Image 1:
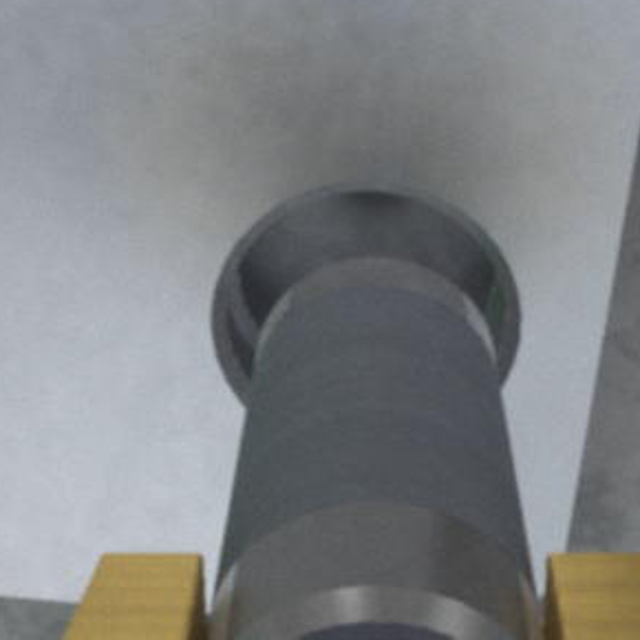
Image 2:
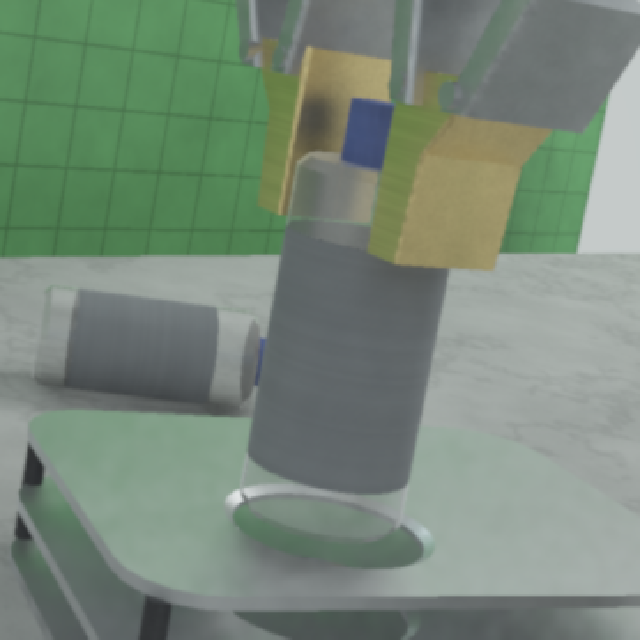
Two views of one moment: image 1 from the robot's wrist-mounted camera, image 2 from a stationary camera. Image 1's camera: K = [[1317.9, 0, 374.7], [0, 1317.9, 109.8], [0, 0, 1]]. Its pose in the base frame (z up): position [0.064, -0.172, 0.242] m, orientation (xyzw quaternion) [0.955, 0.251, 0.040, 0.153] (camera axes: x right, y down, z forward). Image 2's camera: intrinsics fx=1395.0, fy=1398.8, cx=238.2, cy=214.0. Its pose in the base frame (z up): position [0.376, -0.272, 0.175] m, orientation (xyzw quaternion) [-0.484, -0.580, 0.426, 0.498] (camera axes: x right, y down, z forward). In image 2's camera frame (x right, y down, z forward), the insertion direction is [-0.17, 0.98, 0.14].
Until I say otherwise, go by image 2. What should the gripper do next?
Shift the gripped component 0.0024 m right and 0.0032 m away from the camera. Then push it straight in.
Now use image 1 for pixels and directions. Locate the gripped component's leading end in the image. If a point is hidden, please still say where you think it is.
[375, 359]
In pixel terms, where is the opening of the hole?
[366, 325]
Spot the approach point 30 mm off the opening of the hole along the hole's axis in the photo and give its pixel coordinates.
[364, 444]
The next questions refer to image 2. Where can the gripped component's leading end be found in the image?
[318, 514]
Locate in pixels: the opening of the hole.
[328, 523]
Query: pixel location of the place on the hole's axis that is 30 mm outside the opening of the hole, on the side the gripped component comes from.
[355, 380]
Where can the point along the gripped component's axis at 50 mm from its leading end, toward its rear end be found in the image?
[363, 270]
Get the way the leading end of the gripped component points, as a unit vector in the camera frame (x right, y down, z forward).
[-0.17, 0.98, 0.14]
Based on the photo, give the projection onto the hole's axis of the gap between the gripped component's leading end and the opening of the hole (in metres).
0.0026 m
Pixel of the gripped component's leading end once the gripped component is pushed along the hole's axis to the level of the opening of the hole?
[316, 526]
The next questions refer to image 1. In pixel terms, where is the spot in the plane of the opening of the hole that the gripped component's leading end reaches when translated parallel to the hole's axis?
[375, 349]
